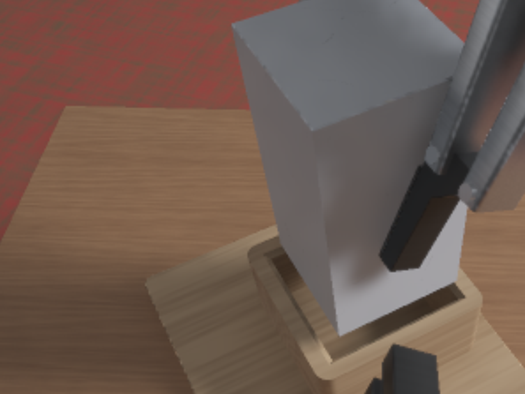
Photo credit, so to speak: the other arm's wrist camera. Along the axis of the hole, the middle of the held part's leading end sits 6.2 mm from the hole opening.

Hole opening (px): (362, 275)
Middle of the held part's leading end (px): (366, 262)
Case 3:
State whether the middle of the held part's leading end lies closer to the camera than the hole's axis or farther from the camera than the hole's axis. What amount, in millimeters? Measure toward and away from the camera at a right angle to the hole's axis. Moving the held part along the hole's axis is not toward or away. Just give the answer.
Farther, 1.0 mm
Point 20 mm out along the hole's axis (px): (359, 239)
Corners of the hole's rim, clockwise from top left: (269, 255), (387, 205), (458, 296), (331, 357)
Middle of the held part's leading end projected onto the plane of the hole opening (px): (367, 272)
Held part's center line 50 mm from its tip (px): (361, 155)
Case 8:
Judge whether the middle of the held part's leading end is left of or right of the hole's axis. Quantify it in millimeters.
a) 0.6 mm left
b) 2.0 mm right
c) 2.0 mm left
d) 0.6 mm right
b
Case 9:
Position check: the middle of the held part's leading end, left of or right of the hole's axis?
Right
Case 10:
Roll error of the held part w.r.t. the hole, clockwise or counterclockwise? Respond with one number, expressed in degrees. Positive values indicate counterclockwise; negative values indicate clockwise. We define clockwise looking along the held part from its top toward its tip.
0
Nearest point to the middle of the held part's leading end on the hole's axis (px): (361, 265)
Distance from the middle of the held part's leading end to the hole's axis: 2.3 mm
